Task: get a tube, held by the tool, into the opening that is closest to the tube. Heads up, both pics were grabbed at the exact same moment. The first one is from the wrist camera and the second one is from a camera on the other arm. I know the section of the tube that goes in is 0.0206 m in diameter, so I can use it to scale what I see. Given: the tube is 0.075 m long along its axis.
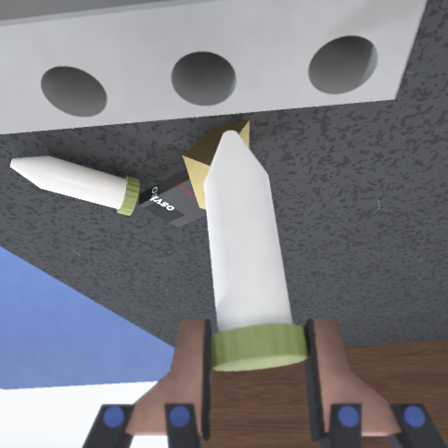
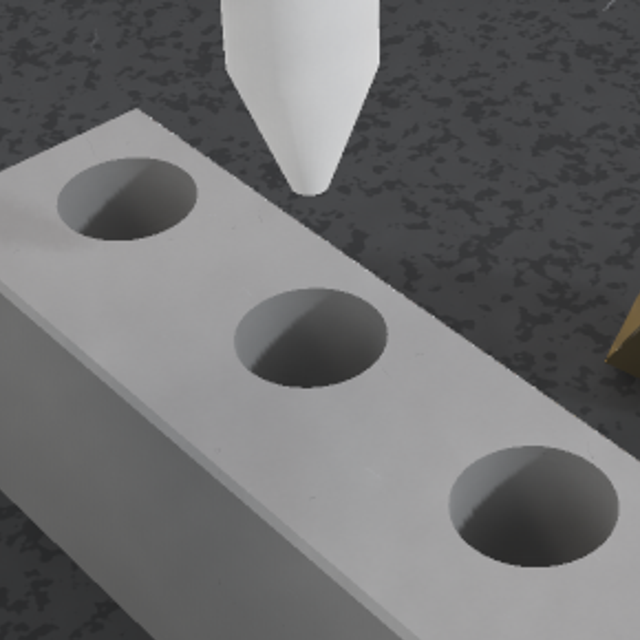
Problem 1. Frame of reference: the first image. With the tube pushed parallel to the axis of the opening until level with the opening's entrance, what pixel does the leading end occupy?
(229, 96)

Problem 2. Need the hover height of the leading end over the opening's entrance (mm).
17.9

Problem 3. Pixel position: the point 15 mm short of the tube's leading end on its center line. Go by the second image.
(304, 86)

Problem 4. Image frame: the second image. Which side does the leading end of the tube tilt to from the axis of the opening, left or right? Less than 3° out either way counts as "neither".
neither

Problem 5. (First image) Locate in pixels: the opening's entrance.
(203, 80)

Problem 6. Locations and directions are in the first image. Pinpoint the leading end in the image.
(230, 135)

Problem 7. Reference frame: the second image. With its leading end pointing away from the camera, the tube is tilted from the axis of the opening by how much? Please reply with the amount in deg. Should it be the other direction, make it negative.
-7

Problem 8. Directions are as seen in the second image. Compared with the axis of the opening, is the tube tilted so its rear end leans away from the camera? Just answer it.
yes

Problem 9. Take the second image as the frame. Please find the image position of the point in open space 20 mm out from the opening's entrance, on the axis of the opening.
(301, 222)

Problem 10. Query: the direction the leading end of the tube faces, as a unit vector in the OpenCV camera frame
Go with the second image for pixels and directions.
[0.02, 0.78, 0.63]

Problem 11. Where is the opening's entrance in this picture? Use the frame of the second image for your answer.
(310, 336)

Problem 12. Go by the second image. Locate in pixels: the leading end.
(309, 186)

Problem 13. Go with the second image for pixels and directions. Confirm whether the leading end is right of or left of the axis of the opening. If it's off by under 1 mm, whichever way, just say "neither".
right

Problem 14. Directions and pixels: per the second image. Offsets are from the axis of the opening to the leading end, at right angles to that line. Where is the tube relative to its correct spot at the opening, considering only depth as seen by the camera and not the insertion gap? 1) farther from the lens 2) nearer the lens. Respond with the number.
1

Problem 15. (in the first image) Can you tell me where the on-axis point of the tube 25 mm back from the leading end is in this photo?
(238, 200)

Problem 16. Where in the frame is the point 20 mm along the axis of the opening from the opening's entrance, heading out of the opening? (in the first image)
(202, 125)

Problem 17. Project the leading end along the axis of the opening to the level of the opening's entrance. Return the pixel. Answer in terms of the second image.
(317, 287)
